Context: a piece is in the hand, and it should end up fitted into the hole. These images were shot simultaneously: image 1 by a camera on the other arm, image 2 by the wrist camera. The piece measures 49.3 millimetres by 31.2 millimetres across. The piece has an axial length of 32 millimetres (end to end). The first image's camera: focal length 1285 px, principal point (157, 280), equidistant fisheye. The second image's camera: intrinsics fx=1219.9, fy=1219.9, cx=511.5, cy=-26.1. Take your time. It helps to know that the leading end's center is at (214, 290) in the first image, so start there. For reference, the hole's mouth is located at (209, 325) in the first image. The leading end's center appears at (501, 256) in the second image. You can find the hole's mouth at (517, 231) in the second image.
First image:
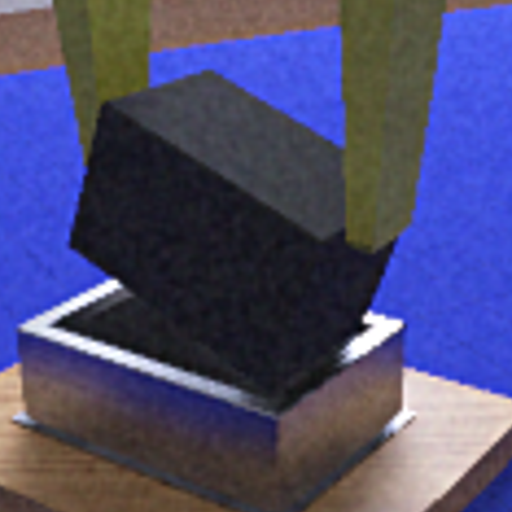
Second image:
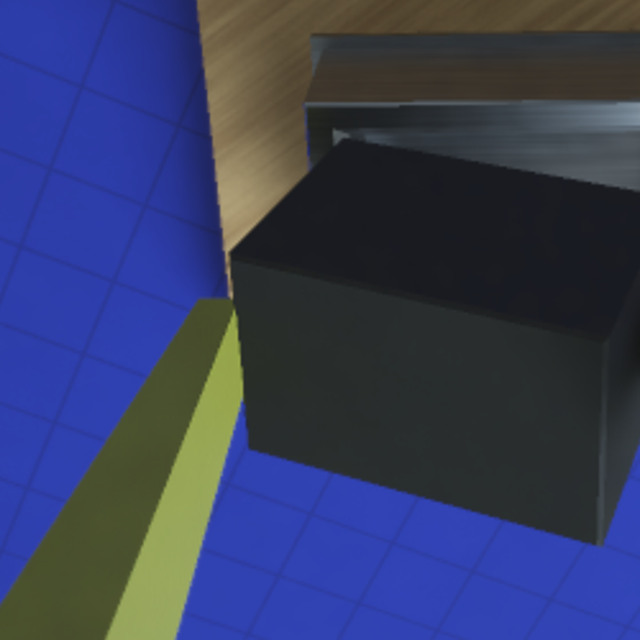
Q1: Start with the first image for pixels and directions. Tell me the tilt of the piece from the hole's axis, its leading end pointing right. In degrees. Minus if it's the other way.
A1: -16
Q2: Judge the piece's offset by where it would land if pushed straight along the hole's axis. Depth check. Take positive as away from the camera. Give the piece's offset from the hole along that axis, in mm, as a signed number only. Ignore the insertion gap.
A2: -2.3
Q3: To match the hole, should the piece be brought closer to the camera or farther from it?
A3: Farther
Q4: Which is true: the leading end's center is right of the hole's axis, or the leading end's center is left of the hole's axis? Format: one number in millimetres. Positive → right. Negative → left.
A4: 1.1
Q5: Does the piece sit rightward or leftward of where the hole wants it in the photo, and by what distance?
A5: Rightward, 1.1 mm
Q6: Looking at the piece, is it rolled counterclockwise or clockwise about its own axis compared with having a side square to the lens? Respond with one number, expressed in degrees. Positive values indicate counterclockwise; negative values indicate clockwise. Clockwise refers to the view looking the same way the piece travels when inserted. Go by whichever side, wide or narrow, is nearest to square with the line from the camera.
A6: -29
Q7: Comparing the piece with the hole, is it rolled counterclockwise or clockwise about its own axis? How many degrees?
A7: clockwise, 1°
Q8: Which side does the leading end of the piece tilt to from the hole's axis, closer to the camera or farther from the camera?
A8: farther
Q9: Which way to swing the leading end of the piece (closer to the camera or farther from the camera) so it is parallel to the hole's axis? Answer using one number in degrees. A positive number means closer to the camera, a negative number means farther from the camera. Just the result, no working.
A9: 12
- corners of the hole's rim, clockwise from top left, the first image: (59, 323), (161, 270), (363, 326), (269, 392)
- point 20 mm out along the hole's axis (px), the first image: (207, 229)
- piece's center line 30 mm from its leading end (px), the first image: (257, 157)
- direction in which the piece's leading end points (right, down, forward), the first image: [-0.23, 0.79, 0.57]
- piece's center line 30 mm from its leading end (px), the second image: (418, 388)
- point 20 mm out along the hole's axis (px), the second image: (517, 311)
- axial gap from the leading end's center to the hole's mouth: 8.5 mm
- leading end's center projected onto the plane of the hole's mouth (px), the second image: (502, 225)
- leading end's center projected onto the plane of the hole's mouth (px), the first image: (215, 330)
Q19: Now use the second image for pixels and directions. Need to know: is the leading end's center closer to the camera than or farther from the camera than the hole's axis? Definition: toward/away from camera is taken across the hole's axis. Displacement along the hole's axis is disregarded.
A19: closer
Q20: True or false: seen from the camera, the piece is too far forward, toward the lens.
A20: True
